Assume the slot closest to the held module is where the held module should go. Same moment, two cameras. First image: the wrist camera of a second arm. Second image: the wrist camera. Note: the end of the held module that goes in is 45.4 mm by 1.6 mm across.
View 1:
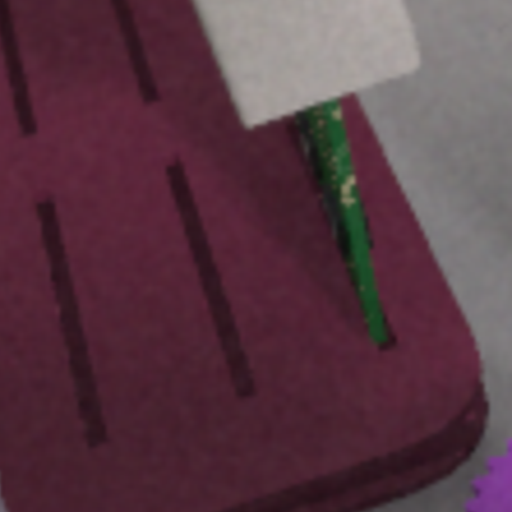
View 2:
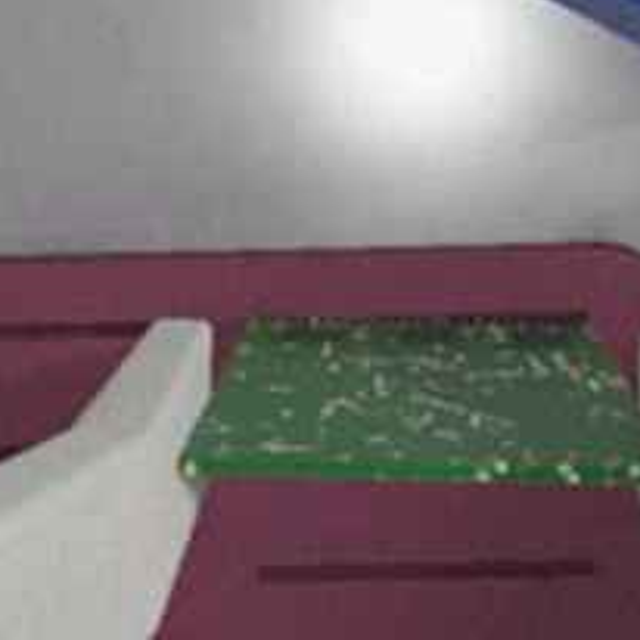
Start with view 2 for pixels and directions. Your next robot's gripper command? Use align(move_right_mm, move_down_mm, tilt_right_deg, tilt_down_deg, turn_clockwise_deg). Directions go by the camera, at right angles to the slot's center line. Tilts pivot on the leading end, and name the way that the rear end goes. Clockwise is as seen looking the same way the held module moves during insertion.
align(0.0, 0.1, -1, 0, -3)
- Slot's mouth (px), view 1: (337, 226)
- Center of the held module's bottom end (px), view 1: (336, 217)
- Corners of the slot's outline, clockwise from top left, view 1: (284, 123), (300, 118), (399, 346), (380, 352)
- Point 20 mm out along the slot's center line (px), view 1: (309, 96)
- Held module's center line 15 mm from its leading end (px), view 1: (316, 121)
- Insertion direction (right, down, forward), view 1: [0.04, 0.79, 0.61]
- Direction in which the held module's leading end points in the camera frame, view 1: [0.03, 0.78, 0.62]
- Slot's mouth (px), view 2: (420, 323)
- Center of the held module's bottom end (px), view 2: (420, 324)
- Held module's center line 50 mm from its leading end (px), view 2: (425, 440)
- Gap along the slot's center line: 1.3 mm
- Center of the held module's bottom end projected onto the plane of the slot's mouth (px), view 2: (420, 322)
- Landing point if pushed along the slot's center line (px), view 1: (338, 225)
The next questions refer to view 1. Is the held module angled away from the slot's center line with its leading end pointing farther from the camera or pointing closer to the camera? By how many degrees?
Farther, 1 deg
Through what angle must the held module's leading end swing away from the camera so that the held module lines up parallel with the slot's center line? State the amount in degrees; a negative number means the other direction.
-1
